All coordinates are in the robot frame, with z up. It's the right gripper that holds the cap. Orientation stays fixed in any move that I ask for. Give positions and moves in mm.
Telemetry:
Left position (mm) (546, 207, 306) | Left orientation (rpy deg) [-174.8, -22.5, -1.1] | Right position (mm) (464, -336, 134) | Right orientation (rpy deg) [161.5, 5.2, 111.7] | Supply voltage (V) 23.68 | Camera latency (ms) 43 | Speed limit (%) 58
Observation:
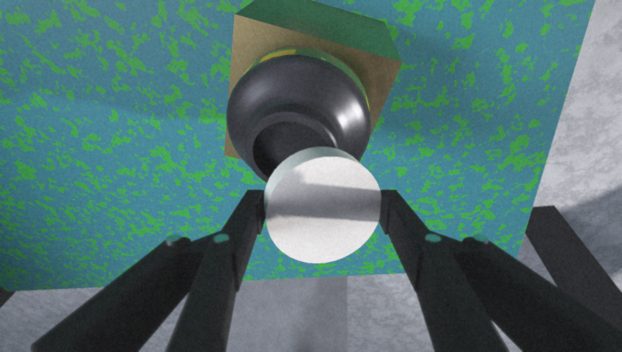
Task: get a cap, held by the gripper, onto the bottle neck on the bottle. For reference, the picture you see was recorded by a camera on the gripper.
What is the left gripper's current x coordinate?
546 mm
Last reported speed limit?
58%
